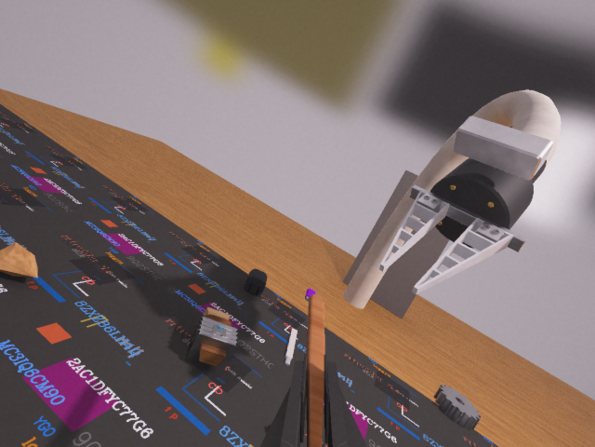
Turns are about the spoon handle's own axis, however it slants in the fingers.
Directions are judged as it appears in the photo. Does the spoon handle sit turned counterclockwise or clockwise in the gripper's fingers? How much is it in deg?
clockwise, 28°
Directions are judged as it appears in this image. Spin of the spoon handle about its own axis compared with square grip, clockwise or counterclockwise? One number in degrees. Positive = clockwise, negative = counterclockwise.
28
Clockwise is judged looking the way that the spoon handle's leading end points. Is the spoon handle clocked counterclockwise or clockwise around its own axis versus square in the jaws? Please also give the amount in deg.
clockwise, 28°
